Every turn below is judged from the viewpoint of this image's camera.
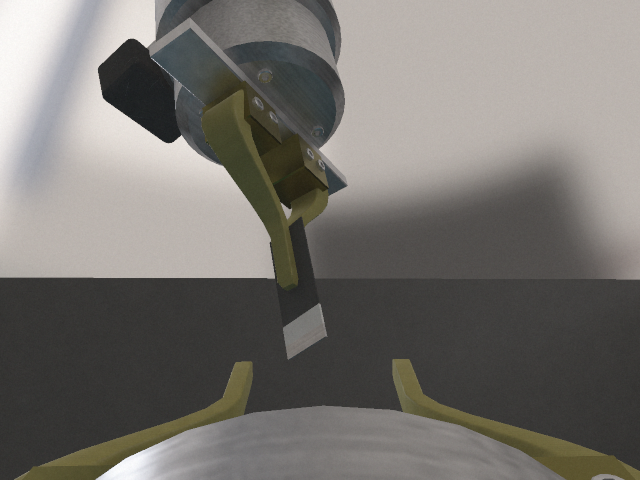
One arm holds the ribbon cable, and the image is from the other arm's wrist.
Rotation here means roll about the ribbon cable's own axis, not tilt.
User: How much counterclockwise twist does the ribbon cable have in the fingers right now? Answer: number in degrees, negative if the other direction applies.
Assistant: 16
